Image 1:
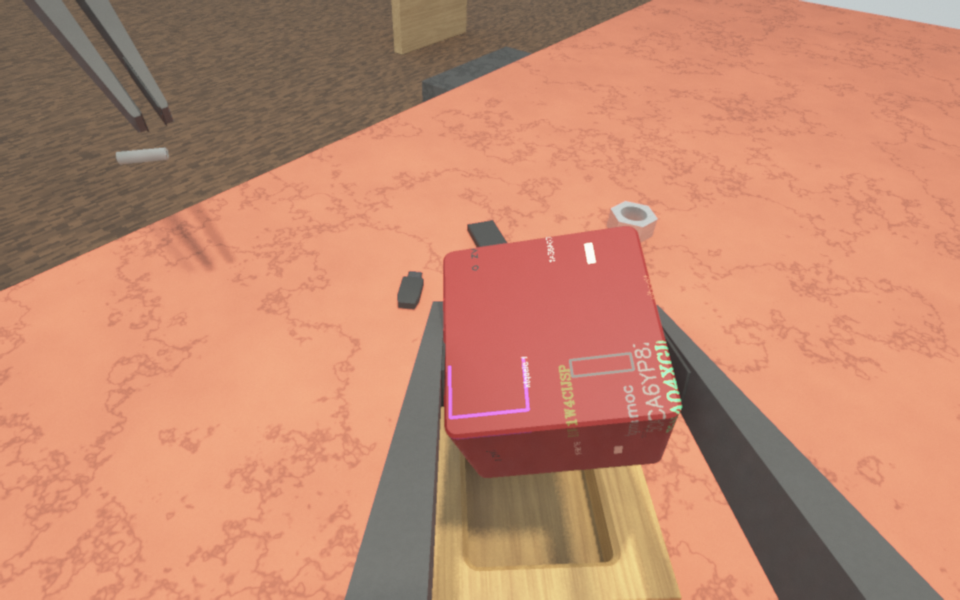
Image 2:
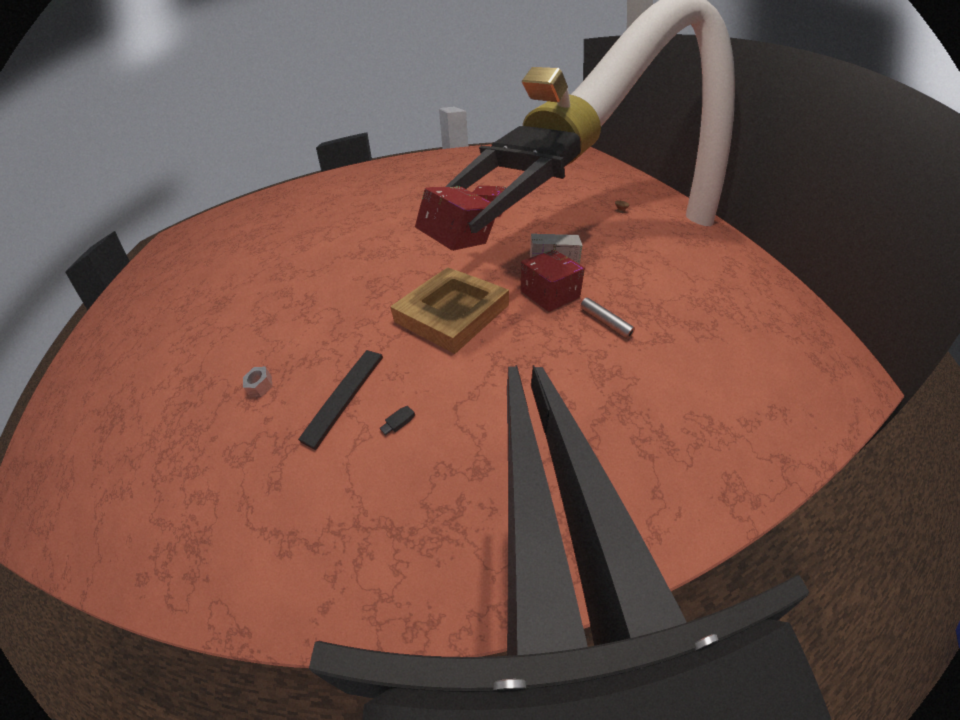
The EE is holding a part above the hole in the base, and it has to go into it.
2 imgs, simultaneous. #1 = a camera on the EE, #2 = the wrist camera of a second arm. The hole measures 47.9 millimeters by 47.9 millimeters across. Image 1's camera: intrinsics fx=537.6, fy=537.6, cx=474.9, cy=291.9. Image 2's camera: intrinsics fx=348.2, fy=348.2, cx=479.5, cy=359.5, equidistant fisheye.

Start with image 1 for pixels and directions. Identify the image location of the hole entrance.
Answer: (533, 492)

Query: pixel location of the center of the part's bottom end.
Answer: (557, 384)

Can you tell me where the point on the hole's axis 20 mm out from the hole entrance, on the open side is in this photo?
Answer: (540, 461)

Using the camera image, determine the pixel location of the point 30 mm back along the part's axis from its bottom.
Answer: (549, 335)

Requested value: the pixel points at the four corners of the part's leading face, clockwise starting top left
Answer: (473, 322), (626, 302), (661, 460), (480, 476)

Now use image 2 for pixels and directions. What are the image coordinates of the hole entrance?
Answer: (455, 295)

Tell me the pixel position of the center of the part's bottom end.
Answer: (450, 235)

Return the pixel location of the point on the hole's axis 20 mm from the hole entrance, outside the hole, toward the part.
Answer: (453, 277)

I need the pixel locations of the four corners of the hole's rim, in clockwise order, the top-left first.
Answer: (420, 299), (452, 276), (490, 290), (458, 316)

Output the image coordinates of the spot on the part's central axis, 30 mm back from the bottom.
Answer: (460, 203)

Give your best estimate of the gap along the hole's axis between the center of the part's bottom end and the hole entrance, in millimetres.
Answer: 62.9 mm

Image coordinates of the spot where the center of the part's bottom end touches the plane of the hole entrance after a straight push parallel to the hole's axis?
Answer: (456, 294)

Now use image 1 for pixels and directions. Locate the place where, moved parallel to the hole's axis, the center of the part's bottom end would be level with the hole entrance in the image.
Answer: (533, 497)

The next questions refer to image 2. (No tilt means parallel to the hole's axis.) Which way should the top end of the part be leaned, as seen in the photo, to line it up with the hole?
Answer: Left

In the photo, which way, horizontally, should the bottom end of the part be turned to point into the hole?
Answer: Right

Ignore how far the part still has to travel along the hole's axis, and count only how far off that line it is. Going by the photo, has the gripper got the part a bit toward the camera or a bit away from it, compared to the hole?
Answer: A bit away from the camera, 1.0 mm.

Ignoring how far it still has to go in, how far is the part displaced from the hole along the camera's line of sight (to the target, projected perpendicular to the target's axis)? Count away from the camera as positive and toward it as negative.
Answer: +1.0 mm

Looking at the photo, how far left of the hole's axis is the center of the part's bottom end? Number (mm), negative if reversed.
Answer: -1.8

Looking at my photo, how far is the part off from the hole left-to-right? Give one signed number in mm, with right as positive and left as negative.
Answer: +1.8 mm

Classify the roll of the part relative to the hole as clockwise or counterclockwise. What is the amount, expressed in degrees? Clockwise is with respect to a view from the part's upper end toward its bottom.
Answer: clockwise, 2°

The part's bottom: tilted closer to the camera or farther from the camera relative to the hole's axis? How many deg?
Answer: closer, 2°

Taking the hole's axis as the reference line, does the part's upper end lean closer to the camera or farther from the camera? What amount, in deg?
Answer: farther, 2°

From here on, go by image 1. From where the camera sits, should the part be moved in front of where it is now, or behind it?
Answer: behind

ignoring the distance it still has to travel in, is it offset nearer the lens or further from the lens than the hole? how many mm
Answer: nearer the lens, 2.1 mm

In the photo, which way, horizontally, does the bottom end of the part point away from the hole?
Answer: Right

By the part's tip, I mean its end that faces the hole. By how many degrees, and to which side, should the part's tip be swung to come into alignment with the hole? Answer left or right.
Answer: 8 degrees, left
